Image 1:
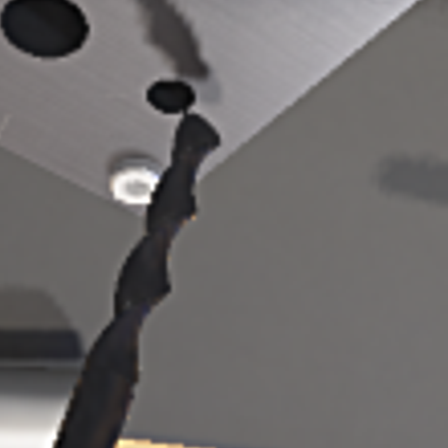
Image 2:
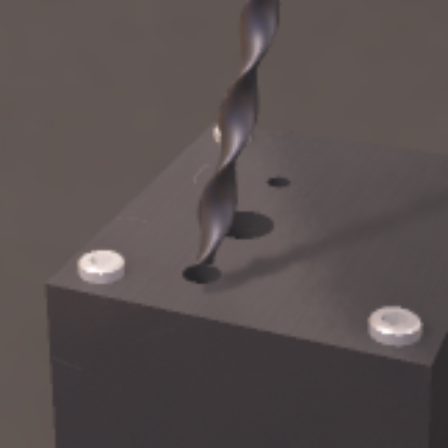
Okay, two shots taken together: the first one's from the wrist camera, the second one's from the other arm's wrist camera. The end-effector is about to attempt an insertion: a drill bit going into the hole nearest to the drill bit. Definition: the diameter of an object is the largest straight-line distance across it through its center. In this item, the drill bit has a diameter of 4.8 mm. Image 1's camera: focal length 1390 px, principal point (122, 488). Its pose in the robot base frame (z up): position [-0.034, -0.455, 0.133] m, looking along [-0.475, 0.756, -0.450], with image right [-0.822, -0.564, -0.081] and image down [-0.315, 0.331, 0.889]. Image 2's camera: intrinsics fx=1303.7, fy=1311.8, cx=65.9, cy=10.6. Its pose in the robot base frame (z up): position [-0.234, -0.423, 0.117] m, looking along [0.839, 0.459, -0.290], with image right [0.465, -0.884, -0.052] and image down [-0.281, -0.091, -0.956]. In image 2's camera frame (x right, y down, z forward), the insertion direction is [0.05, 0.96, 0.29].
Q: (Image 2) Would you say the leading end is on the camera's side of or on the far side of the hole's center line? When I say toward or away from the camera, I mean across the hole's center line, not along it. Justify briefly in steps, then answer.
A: Image 2: leading end at (205, 261), hole at (201, 273)
Image 1: leading end at (201, 127), hole at (171, 96)
Let g be the gap along the axis, d the offset away from image 2's camera, and s the offset to the right in image 2
s ≈ 0.4 mm
In image 2 it looks 1.6 mm out along the axis: 0.88 g + 0.48 d = 1.6
In image 1 it looks 3.4 mm across the axis (right is positive): -0.98 d + 0.18 s = 3.4
Solving: g = 3.7 mm, d = -3.4 mm
=> Camera's side

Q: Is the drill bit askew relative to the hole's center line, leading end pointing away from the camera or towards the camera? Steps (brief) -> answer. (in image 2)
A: If it were straight, the drill bit would be seen about 62° from end-on
It's seen about 75° from end-on
Its back end leans 75 - 62 = 13° away from the camera, so its leading end points towards the camera
=> Towards

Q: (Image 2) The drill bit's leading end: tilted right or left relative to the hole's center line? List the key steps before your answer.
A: Leading end at (205, 261)
30 mm back along its center line: (257, 29)
If it were straight, that would be at (199, 35)
The difference has a component of 59.2 px right
At about 8.23 px/mm, that's 59.2 / 8.23 = 7.2 mm
Its back end leans asin(7.2 / 30) = 14° that way, so its leading end points left
=> Left

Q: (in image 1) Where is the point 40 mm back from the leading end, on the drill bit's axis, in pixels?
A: (105, 389)

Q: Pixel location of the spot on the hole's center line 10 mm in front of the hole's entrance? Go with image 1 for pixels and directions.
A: (164, 174)

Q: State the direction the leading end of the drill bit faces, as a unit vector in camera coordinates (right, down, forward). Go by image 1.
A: [0.23, -0.71, 0.67]

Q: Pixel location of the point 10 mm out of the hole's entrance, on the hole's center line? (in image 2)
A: (200, 203)

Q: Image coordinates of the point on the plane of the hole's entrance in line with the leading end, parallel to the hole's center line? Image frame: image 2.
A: (205, 286)

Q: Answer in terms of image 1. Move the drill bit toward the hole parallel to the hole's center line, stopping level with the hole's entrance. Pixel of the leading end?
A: (203, 100)
